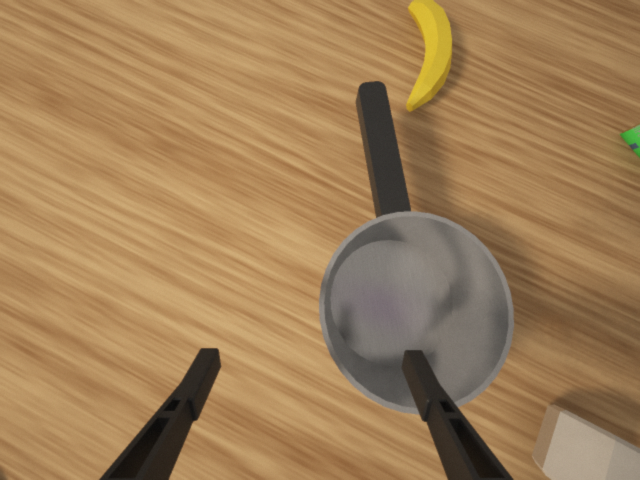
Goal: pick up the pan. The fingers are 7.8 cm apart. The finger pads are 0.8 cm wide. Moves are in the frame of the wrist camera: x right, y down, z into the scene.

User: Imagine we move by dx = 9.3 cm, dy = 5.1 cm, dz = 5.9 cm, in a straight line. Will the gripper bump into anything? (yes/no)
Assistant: yes

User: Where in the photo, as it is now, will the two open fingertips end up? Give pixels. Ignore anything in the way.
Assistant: [395, 391] and [510, 392]

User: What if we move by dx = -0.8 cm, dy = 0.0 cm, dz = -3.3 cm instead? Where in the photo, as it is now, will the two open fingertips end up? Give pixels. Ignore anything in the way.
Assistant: [148, 412] and [414, 413]

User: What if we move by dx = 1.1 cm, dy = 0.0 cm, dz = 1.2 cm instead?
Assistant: [255, 345] and [417, 346]

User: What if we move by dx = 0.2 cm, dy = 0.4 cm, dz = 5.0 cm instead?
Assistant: [256, 325] and [379, 326]

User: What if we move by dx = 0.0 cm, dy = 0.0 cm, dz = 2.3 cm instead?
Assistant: [238, 336] and [387, 338]

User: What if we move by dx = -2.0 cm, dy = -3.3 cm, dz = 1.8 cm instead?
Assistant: [195, 274] and [351, 277]

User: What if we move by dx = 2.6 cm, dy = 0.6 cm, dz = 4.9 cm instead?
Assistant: [293, 330] and [417, 331]

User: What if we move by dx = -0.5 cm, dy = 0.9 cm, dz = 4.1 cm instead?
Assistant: [239, 339] and [370, 340]
